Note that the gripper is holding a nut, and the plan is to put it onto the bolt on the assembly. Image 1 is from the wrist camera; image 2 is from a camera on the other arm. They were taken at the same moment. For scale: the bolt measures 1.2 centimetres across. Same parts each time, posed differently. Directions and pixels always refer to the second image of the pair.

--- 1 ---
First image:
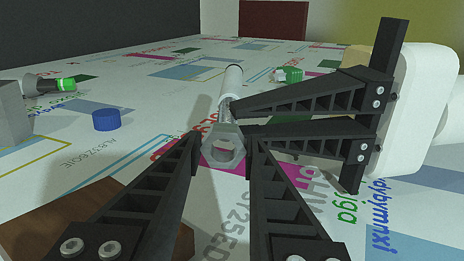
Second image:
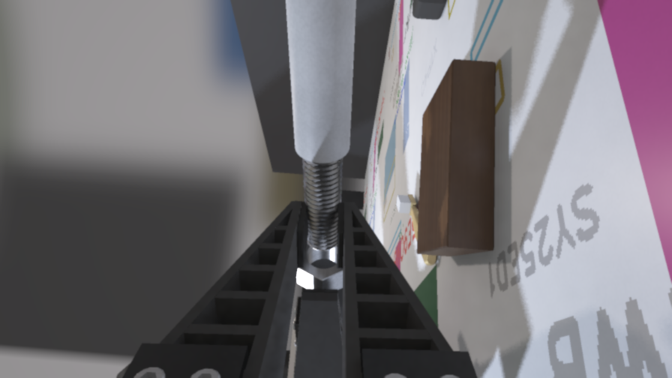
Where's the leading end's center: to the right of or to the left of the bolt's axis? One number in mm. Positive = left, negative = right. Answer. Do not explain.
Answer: 0
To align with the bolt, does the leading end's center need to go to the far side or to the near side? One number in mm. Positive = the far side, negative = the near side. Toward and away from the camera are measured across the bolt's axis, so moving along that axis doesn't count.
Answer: 0
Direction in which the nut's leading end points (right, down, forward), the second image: [0.01, -0.73, -0.68]

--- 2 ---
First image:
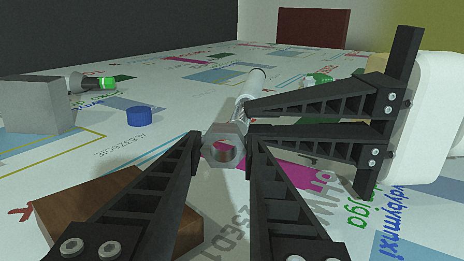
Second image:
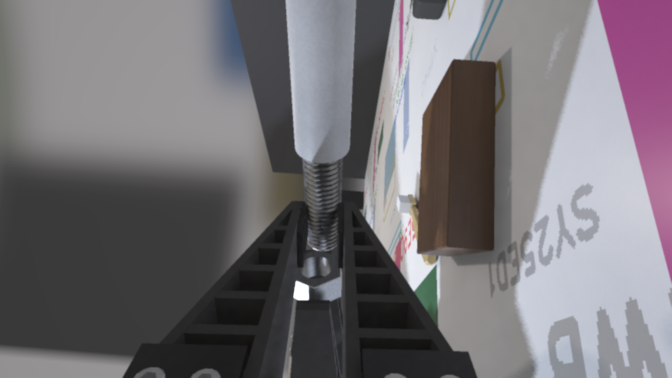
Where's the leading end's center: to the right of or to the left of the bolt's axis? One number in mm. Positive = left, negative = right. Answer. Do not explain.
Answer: 3
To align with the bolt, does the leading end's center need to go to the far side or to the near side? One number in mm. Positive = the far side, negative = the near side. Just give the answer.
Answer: -4
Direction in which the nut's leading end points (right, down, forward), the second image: [-0.04, -0.84, -0.53]

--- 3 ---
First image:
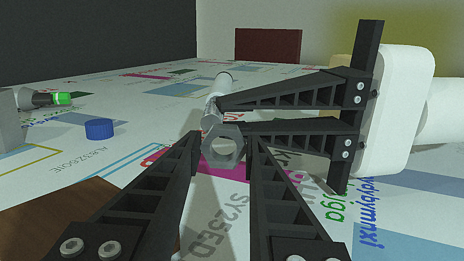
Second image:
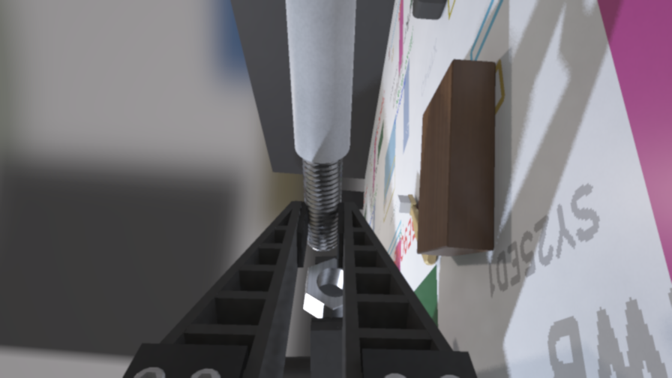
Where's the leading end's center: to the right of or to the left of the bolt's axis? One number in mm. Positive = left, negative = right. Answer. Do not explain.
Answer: -4
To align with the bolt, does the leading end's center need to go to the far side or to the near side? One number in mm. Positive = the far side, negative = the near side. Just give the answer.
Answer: 8
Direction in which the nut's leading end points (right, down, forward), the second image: [0.13, -0.73, -0.67]

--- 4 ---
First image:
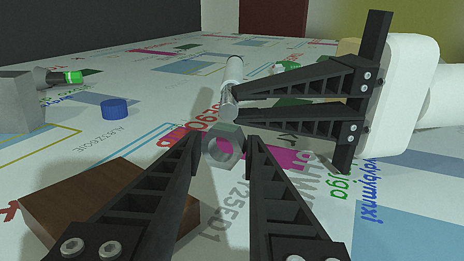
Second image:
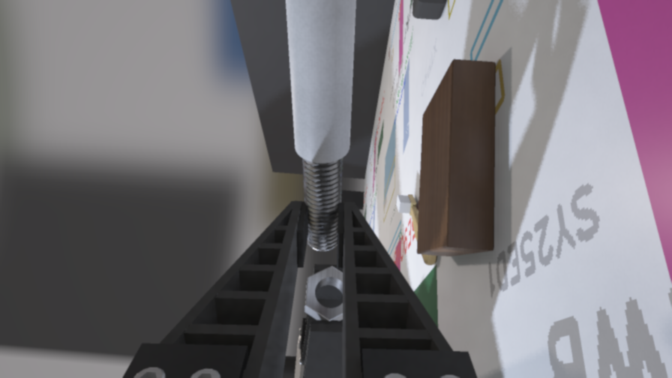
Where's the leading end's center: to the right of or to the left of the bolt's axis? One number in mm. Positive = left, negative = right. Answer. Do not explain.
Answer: -3
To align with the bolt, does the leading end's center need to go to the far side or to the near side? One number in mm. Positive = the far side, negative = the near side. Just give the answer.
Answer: 2
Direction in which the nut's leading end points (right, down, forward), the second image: [0.09, -0.51, -0.86]

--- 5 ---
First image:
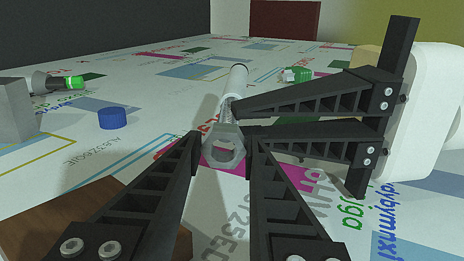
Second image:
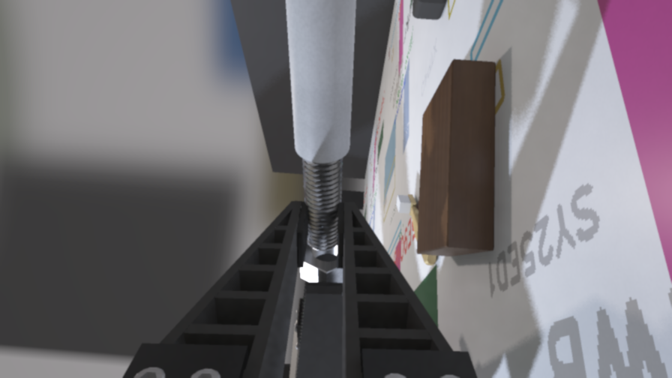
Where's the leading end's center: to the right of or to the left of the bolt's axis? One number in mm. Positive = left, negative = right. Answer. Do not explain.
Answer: -2
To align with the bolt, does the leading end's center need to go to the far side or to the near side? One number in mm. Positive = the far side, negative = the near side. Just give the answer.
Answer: 0
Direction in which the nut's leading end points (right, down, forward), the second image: [0.02, -0.76, -0.65]
